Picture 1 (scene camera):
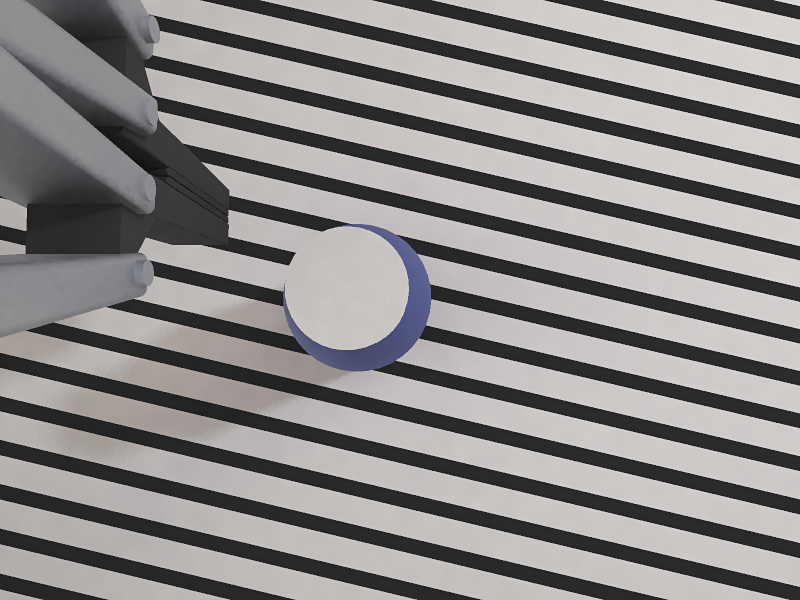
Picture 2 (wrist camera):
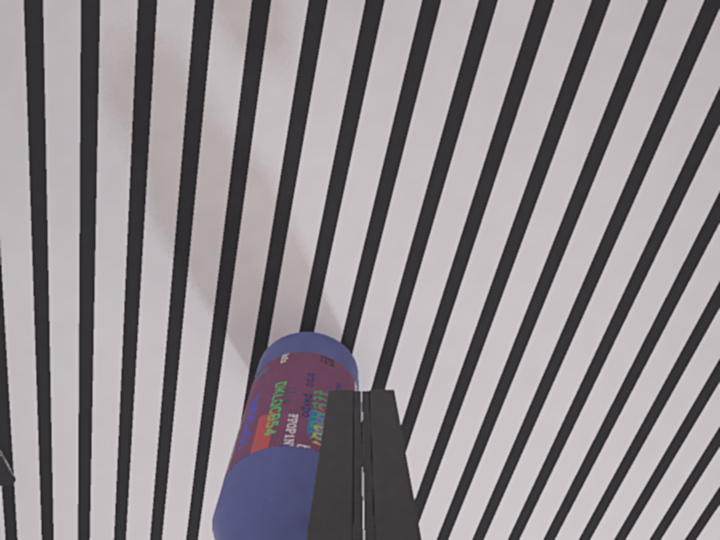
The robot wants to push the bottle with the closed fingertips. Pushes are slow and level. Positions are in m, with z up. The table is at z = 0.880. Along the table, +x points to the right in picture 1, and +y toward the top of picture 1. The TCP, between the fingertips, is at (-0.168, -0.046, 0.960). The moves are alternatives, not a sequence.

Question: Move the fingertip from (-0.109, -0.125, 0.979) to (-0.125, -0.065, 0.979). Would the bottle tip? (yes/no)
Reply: yes

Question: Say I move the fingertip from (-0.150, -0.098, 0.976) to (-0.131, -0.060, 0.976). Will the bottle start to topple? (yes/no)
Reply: yes

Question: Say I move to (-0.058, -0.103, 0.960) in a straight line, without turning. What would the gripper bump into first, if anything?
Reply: The bottle
